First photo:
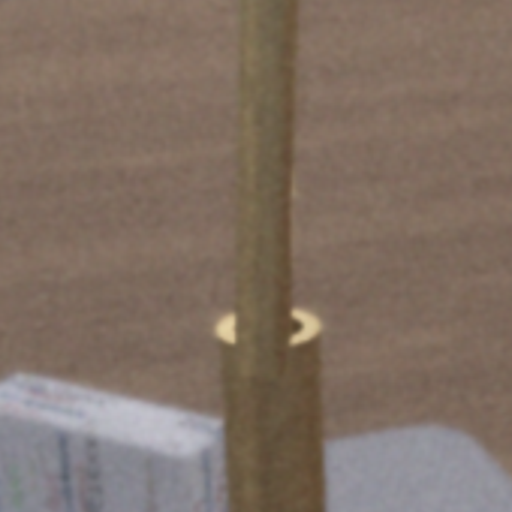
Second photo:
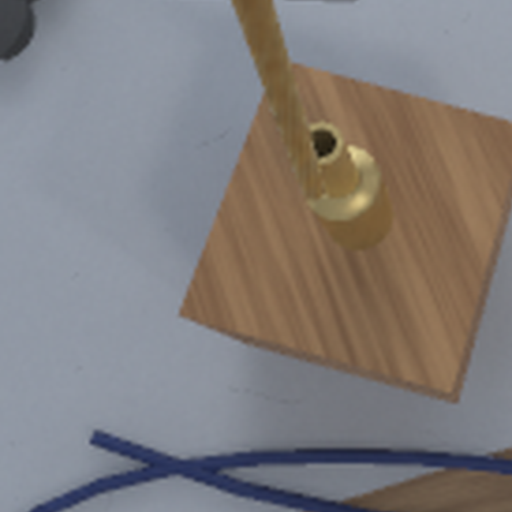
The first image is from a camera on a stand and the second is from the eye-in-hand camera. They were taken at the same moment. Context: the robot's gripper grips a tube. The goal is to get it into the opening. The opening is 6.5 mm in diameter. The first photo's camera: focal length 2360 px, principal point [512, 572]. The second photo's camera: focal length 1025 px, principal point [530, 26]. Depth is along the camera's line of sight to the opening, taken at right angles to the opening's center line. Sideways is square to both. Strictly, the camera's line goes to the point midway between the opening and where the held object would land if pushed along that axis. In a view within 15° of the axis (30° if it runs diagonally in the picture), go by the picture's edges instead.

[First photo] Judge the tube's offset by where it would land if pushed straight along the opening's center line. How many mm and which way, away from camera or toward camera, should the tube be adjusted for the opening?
10.0 mm away from the camera.
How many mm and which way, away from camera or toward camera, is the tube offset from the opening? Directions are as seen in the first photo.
10.0 mm toward the camera.
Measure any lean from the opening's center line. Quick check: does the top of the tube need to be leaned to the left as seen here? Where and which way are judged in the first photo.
Yes.
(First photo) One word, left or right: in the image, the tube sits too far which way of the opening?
left
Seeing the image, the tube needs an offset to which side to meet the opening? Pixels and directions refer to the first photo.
The right
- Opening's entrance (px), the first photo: [268, 327]
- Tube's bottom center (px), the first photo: [262, 367]
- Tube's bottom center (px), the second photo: [313, 189]
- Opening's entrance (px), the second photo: [320, 143]
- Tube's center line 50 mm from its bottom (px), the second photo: [288, 111]
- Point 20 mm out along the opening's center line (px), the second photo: [306, 115]
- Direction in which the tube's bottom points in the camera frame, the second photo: [-0.11, 0.40, 0.91]
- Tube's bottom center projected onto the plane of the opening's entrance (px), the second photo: [313, 189]
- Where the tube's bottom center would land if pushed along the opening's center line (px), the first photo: [262, 370]
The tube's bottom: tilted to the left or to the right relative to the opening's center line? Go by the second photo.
Left
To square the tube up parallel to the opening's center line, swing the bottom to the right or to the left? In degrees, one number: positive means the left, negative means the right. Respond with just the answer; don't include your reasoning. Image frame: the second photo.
-4
